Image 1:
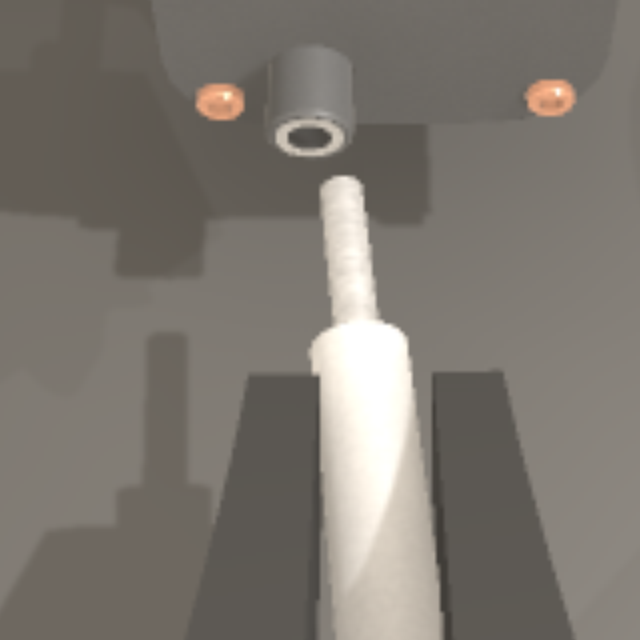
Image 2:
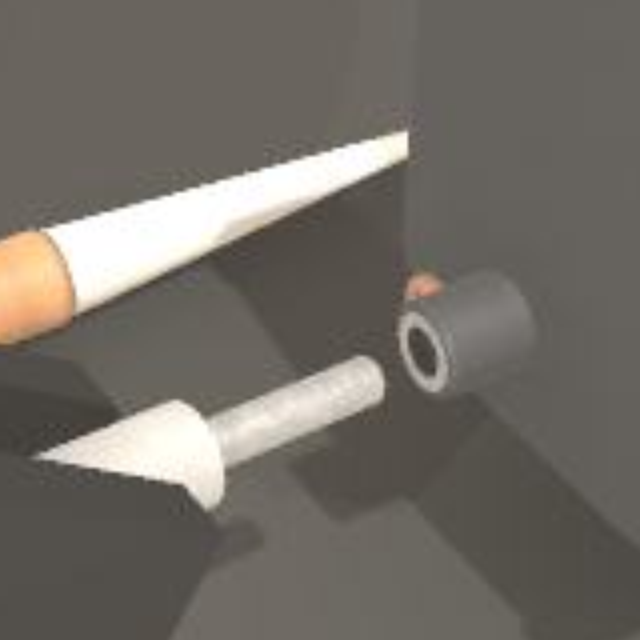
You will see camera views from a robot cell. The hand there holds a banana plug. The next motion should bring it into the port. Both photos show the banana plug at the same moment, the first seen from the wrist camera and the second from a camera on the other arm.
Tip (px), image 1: (340, 184)
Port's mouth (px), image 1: (309, 137)
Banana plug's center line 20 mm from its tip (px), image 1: (361, 367)
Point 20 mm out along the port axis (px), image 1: (306, 318)
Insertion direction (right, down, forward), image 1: [-0.01, -0.79, 0.62]
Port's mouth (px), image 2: (423, 352)
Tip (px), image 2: (373, 377)
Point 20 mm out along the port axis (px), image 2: (215, 436)
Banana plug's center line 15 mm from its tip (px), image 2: (222, 440)
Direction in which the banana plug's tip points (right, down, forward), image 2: [0.81, -0.39, 0.45]
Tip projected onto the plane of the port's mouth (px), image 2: (448, 347)
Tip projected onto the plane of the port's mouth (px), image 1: (340, 121)
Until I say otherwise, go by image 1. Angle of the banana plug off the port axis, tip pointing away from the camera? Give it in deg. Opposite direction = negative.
5
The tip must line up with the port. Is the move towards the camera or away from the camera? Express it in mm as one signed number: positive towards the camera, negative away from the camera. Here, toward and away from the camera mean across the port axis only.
-3
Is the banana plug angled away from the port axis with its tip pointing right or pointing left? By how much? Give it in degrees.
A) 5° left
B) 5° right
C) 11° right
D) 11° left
A
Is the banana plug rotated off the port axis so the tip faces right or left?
Left
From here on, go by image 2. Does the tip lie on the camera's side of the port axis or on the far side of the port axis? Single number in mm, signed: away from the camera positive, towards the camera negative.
-4
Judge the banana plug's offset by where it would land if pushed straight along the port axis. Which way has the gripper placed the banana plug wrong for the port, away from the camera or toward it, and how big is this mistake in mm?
Toward the camera, 4 mm.
